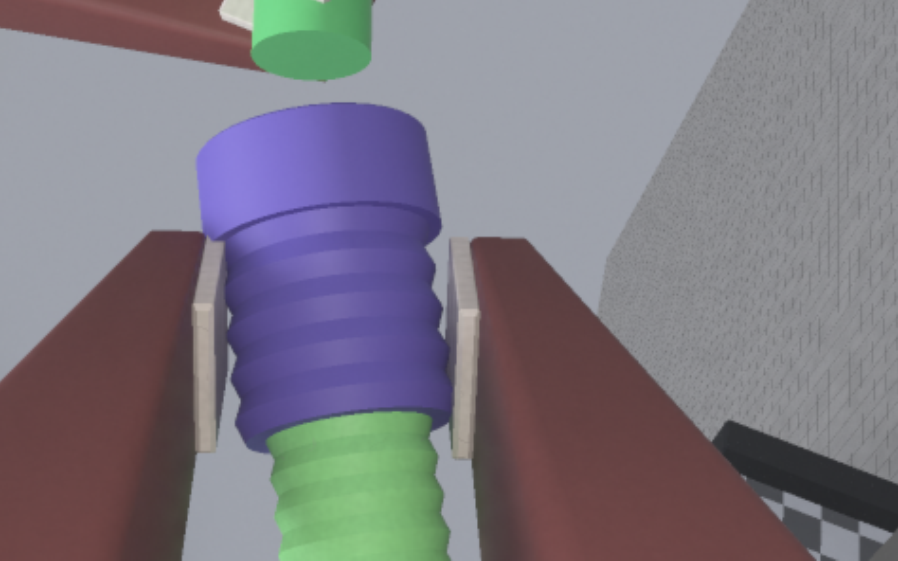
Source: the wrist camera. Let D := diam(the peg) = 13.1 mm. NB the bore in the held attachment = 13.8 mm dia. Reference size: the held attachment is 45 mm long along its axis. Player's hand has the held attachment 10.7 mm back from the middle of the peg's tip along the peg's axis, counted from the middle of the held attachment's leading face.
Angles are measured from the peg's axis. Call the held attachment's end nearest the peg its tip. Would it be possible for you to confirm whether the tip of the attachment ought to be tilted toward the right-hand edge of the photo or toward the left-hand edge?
It ought to be tilted toward the right-hand edge.
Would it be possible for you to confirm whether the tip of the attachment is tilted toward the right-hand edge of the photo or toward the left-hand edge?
It is tilted toward the left-hand edge.
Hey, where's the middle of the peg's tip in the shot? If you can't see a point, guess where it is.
(311, 56)
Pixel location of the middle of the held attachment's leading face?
(311, 148)
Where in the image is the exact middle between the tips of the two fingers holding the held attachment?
(336, 302)
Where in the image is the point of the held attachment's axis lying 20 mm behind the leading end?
(336, 335)
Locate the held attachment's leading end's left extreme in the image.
(195, 161)
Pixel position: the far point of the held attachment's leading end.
(310, 188)
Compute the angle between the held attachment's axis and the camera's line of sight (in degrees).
69.0 deg
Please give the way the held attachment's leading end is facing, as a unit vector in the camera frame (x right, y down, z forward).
[-0.13, -0.88, 0.45]
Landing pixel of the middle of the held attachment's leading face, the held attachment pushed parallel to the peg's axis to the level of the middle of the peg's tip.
(313, 56)
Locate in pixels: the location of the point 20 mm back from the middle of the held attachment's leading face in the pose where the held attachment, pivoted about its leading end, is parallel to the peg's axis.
(305, 337)
